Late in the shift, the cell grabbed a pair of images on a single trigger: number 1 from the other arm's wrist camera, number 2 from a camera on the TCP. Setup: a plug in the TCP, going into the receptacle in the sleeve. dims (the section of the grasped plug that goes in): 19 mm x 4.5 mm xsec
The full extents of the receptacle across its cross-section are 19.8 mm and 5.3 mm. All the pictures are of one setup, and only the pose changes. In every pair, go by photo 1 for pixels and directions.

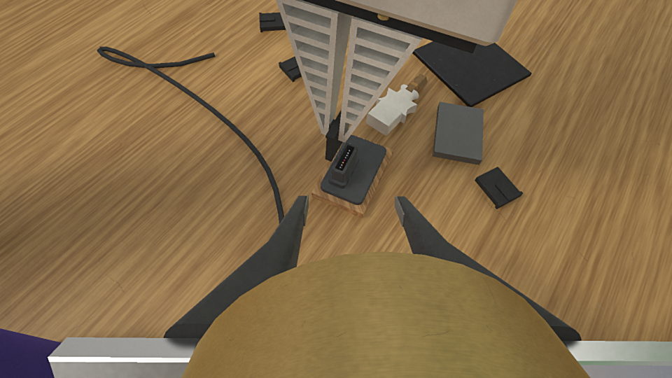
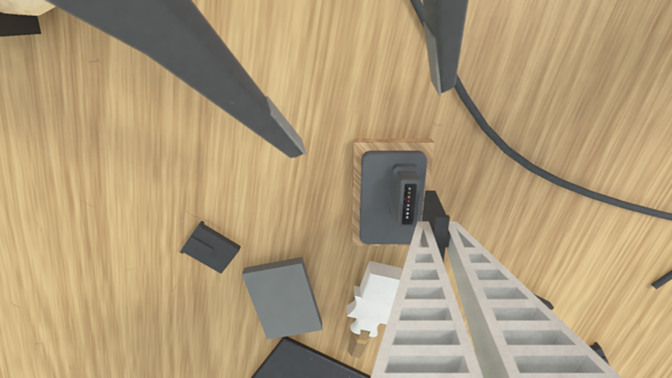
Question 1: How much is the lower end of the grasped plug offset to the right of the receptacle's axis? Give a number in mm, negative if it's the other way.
-6.8
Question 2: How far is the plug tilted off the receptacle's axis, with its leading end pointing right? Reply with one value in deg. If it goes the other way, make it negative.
-2
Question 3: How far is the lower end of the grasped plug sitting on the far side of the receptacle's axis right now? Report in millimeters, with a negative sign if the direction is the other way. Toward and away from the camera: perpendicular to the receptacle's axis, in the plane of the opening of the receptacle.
4.5
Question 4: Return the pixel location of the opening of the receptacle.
(345, 157)

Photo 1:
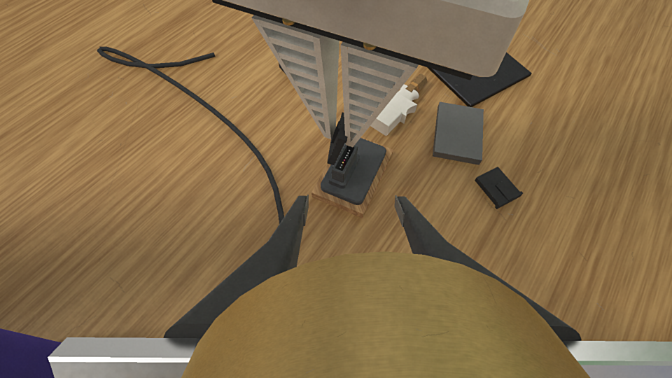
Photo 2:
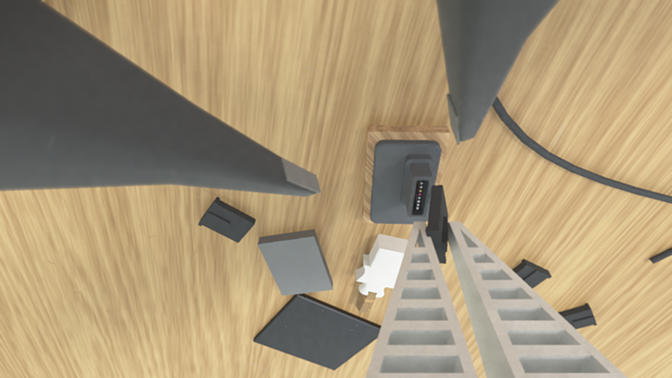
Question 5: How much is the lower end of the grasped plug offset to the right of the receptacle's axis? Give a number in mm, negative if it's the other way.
-8.0
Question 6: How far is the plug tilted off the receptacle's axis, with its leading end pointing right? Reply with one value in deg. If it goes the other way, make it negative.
-15
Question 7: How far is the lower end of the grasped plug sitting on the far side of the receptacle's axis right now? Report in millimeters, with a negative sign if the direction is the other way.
-0.8
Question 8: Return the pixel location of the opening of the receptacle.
(345, 157)

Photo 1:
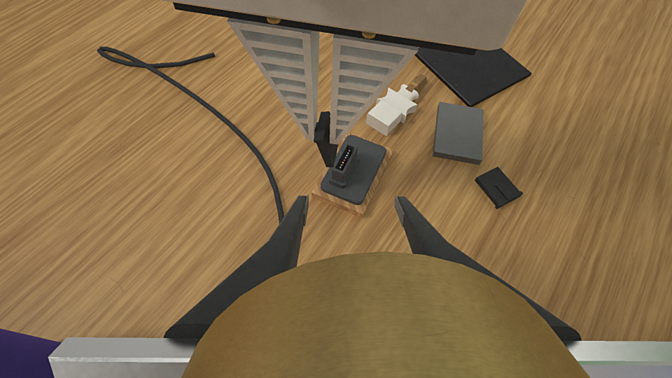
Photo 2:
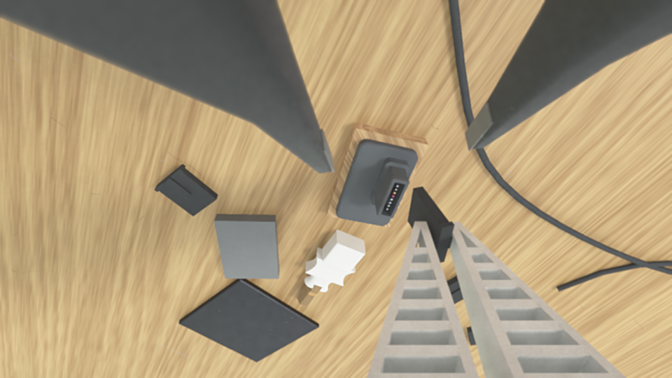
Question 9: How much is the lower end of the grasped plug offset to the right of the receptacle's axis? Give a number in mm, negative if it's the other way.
-7.5
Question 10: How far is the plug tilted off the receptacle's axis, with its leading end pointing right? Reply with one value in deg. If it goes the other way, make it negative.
15
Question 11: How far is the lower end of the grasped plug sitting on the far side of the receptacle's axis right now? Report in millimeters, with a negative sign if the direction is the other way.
-7.8
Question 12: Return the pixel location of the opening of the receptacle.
(345, 157)

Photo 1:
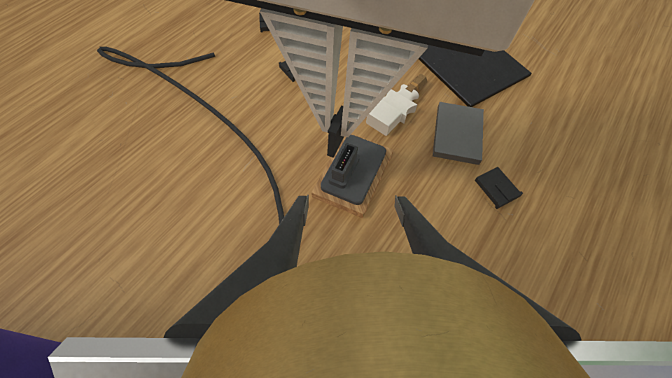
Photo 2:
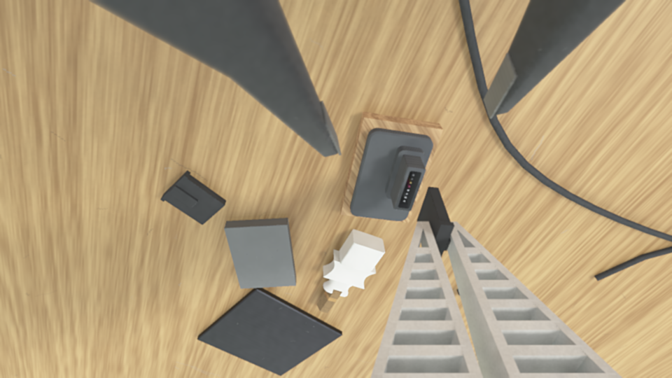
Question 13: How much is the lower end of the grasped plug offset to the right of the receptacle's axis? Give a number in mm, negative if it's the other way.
-6.0
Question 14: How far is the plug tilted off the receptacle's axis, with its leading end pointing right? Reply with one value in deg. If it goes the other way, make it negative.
-2
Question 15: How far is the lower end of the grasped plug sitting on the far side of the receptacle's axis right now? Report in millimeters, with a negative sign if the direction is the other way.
4.4
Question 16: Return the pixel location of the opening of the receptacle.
(345, 157)

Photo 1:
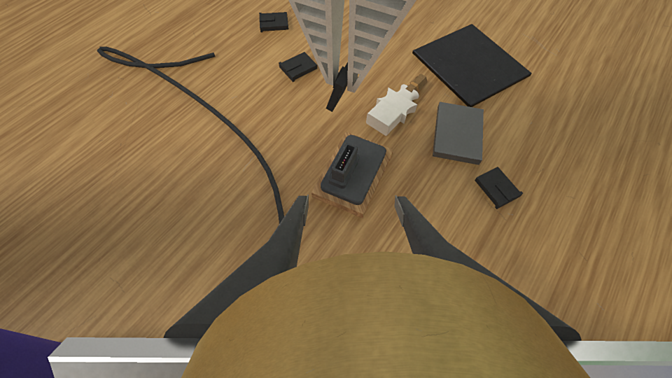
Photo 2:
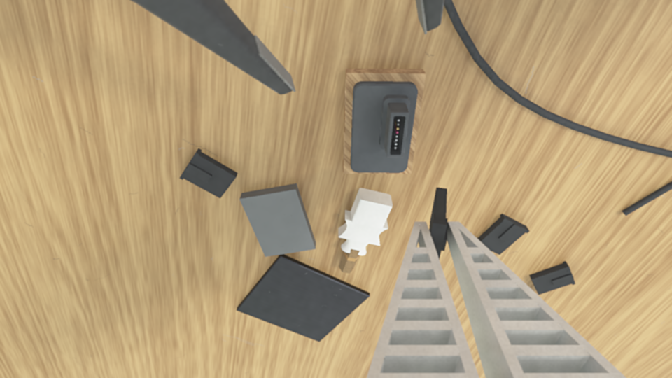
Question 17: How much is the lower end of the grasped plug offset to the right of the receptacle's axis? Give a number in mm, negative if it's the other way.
-7.7
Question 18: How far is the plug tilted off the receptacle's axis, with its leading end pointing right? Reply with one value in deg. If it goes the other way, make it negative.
-13
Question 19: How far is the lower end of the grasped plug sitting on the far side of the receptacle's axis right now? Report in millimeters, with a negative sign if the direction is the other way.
24.0
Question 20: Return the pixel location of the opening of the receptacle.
(345, 157)

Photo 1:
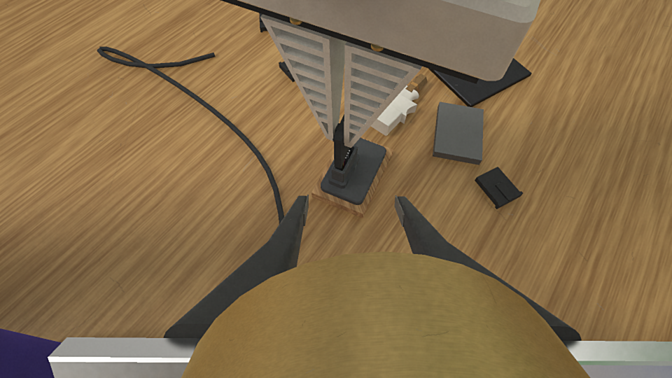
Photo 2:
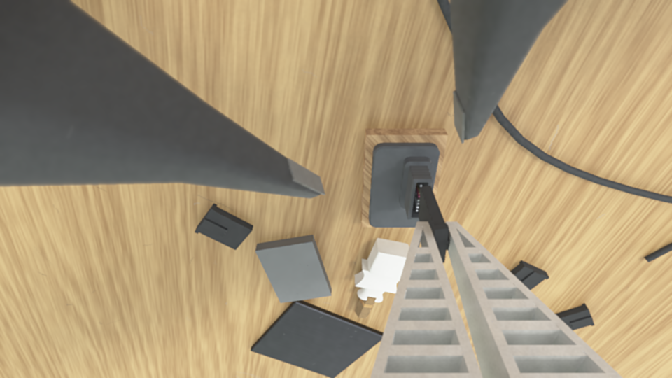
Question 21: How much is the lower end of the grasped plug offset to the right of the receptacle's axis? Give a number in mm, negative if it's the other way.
-1.7
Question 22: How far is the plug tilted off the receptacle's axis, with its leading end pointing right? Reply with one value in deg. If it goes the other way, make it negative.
2
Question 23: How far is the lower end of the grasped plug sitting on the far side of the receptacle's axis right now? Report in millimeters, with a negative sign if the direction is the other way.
-2.7
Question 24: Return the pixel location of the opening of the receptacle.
(345, 157)
